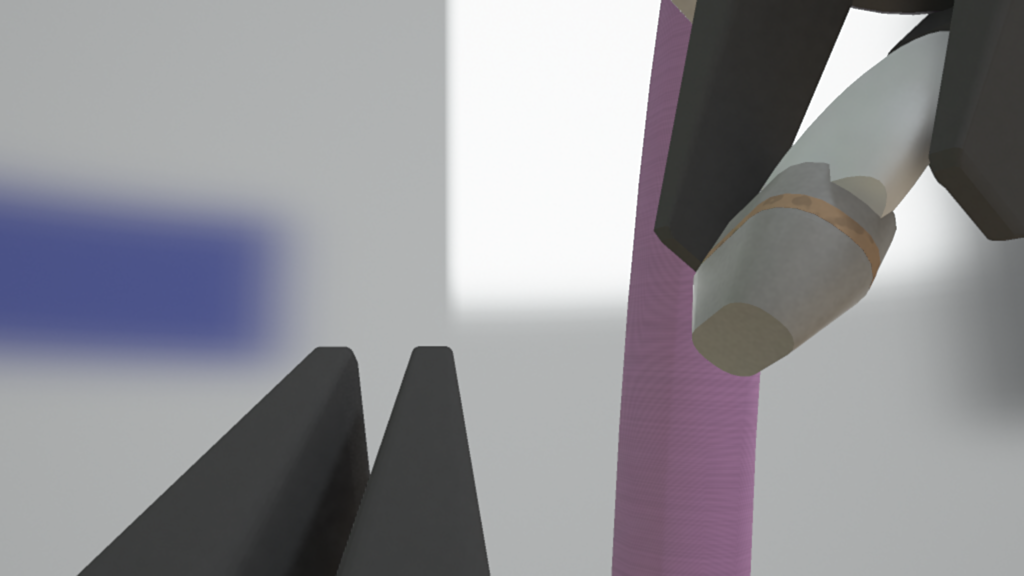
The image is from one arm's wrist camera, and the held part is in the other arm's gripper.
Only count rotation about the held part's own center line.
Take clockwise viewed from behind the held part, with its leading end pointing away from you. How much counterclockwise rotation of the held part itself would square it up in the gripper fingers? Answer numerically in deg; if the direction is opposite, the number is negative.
25
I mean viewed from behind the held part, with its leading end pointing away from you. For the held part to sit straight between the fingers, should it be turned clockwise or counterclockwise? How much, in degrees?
Counterclockwise, 25°
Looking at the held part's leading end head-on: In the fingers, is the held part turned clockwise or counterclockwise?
Counterclockwise
